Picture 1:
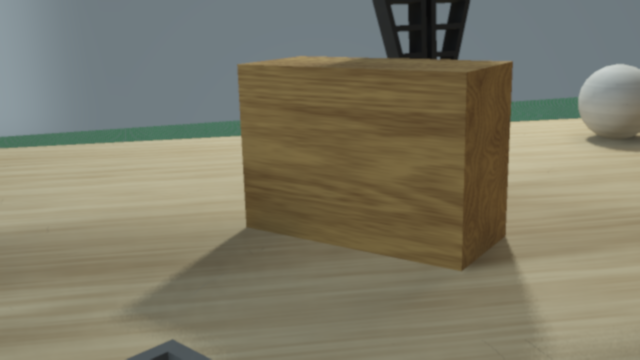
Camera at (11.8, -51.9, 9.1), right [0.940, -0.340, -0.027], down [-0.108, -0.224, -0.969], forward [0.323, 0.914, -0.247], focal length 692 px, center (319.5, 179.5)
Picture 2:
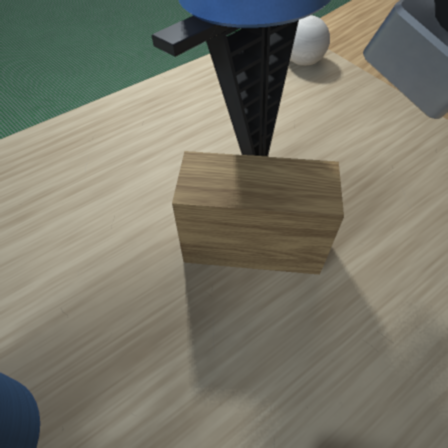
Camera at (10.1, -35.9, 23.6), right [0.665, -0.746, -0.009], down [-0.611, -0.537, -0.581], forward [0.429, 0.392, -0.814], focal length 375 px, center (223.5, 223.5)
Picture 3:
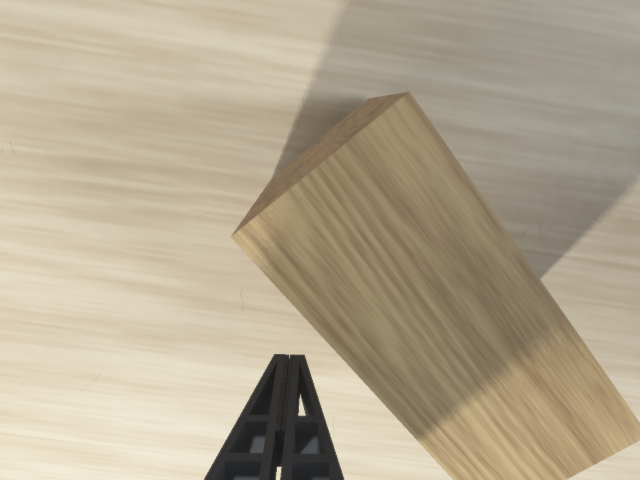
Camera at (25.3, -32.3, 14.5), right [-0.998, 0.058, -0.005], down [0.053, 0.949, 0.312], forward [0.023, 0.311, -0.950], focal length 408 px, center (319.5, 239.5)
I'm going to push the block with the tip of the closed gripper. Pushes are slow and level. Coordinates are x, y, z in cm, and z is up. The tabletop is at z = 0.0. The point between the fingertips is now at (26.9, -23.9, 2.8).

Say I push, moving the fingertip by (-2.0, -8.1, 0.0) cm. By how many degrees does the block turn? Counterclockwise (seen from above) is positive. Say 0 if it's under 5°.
-35

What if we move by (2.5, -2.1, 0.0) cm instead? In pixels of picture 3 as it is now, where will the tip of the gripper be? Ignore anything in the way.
(207, 318)

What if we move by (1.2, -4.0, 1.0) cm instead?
(232, 277)

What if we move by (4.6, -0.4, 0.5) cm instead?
(147, 375)

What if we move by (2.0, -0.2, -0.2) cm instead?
(231, 364)
